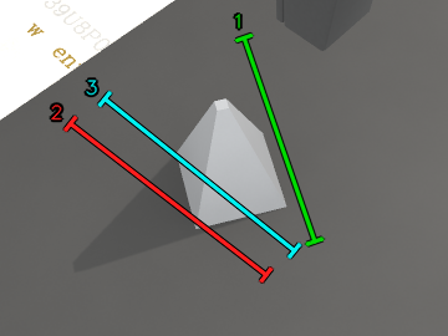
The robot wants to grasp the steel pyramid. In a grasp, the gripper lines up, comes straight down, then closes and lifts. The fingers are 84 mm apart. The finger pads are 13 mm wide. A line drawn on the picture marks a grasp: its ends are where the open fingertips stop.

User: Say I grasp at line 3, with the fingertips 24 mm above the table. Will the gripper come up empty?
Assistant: Yes.
